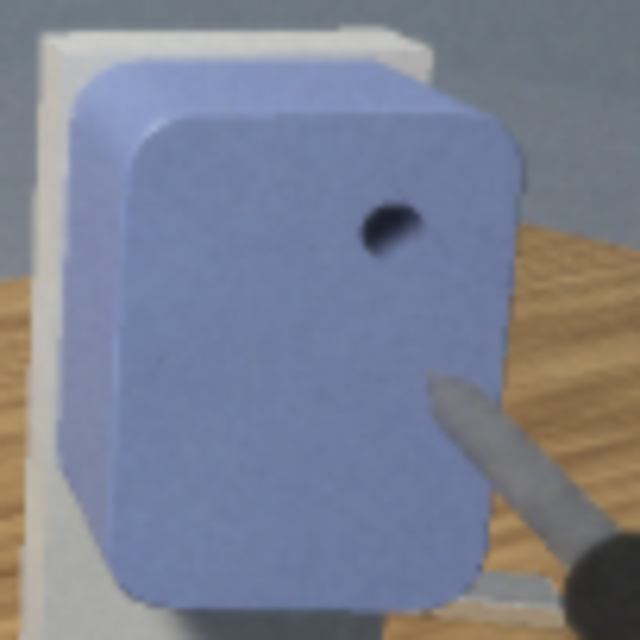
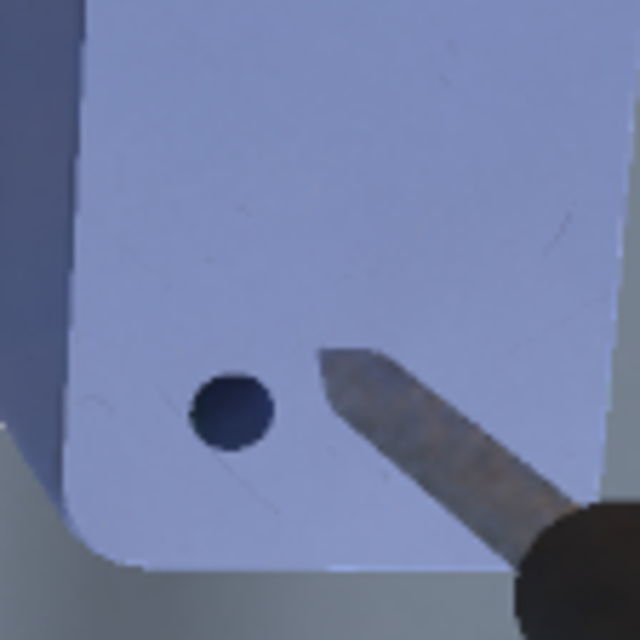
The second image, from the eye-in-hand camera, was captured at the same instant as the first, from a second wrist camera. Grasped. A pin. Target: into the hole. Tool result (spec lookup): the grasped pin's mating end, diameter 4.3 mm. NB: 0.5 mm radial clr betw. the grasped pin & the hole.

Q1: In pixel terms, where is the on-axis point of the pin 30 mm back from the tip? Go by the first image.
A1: (590, 545)
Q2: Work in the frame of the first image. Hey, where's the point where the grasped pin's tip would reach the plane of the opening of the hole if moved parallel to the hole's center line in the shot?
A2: (377, 328)
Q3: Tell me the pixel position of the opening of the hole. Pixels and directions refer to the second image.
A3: (232, 412)
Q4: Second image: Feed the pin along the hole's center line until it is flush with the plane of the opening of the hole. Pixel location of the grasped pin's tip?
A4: (250, 281)
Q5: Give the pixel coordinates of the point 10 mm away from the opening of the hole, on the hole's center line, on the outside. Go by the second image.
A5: (286, 474)
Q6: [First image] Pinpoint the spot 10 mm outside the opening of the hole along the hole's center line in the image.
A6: (434, 262)
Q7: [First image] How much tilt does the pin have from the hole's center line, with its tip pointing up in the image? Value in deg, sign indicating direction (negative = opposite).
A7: 3
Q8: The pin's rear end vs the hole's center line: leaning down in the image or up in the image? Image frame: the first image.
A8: down
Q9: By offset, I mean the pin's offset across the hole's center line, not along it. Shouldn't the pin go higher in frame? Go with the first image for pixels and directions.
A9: Yes
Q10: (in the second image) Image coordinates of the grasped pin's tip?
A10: (322, 352)
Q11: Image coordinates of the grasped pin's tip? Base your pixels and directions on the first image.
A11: (429, 374)
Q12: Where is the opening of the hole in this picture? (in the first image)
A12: (392, 232)
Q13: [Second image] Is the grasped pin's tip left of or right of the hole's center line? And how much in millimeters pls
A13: 0 mm
